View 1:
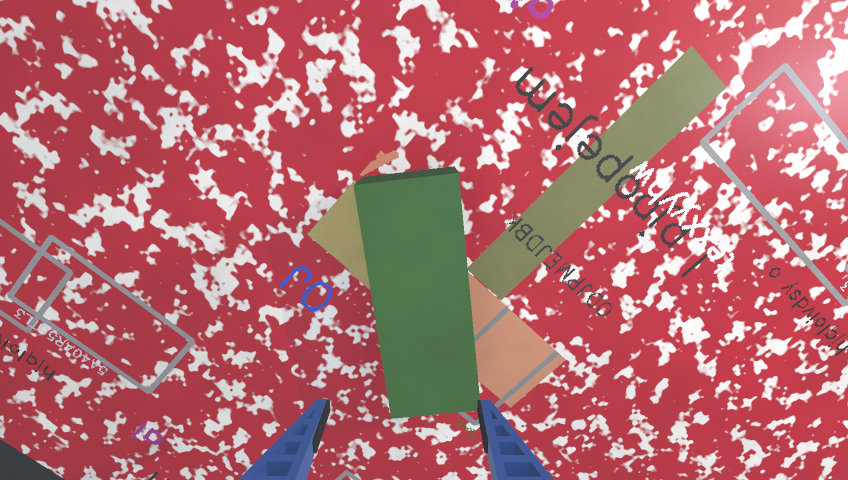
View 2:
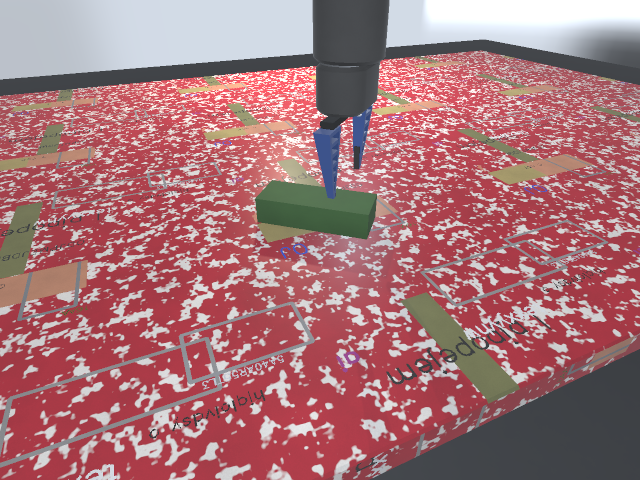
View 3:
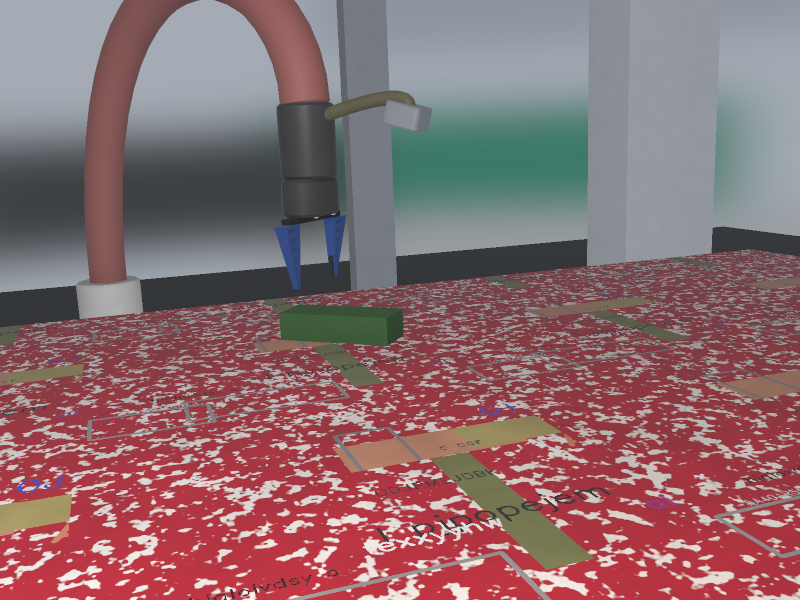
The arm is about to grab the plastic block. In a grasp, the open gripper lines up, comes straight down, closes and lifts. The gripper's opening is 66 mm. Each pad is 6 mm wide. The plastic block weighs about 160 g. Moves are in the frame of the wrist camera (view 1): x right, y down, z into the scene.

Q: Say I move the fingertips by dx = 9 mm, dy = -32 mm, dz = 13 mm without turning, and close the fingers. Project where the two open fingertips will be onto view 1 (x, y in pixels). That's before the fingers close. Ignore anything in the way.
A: [354, 326] and [492, 326]

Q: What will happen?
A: The fingers miss it, and close on air.

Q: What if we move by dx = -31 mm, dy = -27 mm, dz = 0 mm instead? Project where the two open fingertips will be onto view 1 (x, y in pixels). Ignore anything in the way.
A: [260, 345] and [407, 345]

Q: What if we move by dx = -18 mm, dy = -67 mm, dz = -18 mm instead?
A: [275, 256] and [438, 256]

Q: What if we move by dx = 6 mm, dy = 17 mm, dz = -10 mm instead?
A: [340, 453] and [495, 454]
